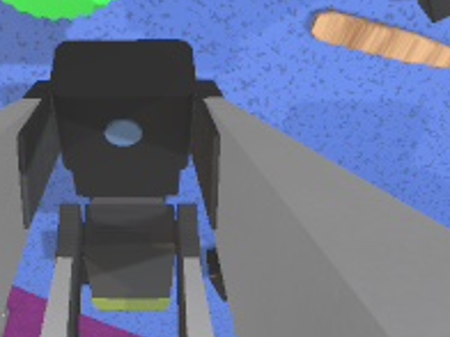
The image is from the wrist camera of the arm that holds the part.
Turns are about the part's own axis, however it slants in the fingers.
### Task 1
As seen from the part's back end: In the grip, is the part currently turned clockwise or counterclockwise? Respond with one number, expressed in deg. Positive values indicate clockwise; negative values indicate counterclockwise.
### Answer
0.0
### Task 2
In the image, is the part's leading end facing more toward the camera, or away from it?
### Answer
Away
